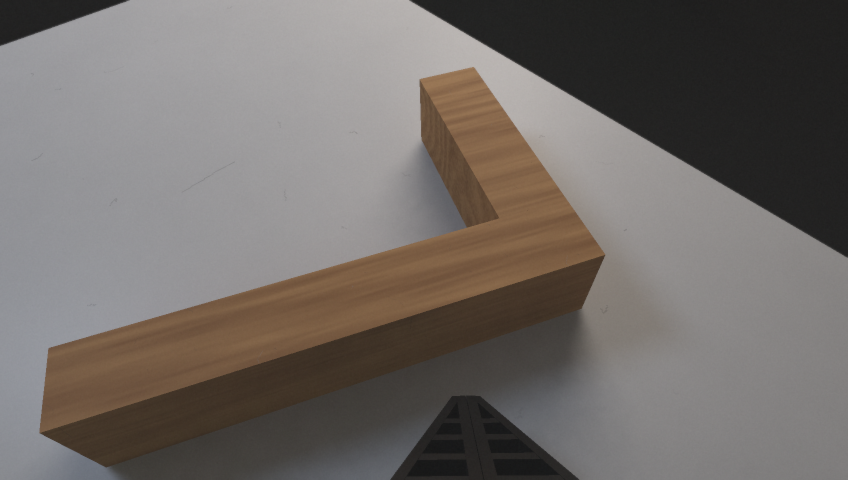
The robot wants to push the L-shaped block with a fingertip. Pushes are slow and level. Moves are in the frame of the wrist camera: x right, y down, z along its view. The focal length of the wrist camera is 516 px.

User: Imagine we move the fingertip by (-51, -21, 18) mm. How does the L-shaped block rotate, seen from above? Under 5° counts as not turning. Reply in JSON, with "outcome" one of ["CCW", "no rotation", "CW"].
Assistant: {"outcome": "CW"}
